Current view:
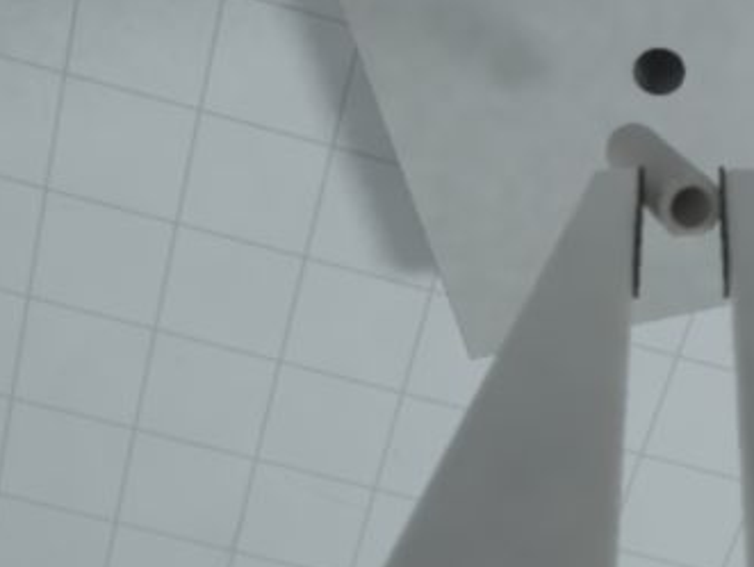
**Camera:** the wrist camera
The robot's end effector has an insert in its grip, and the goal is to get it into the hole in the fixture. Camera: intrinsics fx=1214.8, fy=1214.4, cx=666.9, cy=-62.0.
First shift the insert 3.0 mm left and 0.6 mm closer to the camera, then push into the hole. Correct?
No. That move goes the wrong way. Swing the insert's rear end 14.8 degrees left and 15.8 degrees farther from the camera, pivoting on its tip. Move the insert 3.0 mm right and 0.6 mm closer to the camera. Then slide it straight in.
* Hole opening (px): [659, 71]
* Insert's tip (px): [632, 150]
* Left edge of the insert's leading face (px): [605, 150]
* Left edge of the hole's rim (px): [632, 70]
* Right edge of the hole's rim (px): [685, 73]
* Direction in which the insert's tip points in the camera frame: [-0.26, -0.06, 0.96]
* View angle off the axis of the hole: 24.6 degrees
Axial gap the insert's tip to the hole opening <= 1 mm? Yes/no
No
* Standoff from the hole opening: 23.7 mm
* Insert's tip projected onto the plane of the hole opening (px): [638, 74]
